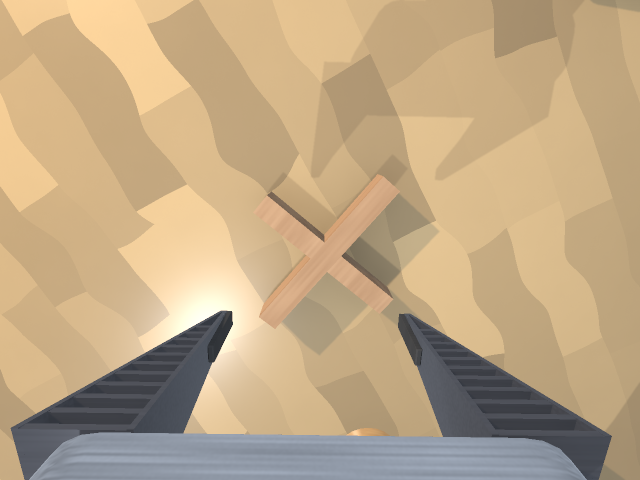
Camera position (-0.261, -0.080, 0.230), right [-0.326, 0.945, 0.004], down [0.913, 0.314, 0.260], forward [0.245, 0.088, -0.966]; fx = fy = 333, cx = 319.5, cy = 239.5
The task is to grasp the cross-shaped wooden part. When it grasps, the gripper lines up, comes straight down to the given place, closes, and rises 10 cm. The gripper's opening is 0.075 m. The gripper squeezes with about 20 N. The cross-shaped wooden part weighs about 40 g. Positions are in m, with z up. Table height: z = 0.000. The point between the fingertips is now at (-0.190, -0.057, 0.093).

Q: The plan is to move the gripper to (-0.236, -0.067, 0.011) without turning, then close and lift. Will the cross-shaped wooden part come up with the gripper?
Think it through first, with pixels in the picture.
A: Open fingertips: (268, 192) and (382, 194)
Their height above the table: 0.011 m
Way in: a finger hits the cross-shaped wooden part at (385, 201).
Answer: No
